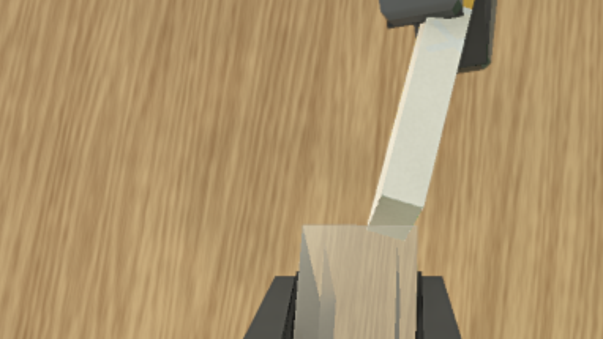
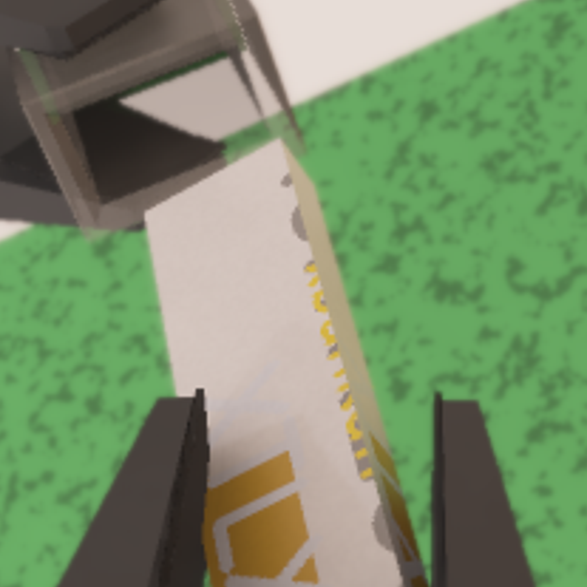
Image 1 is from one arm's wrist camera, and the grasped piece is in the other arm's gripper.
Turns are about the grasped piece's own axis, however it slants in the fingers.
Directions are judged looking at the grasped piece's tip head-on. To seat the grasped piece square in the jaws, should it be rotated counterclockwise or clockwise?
Counterclockwise
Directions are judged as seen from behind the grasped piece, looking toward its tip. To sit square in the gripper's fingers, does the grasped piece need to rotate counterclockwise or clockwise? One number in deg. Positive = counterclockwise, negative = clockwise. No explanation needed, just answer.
-26
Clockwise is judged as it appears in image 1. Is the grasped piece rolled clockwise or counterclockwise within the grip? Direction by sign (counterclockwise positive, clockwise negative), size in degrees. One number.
-26
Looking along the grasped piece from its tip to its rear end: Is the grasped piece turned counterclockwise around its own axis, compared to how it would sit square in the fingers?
No
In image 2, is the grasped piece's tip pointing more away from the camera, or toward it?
Away
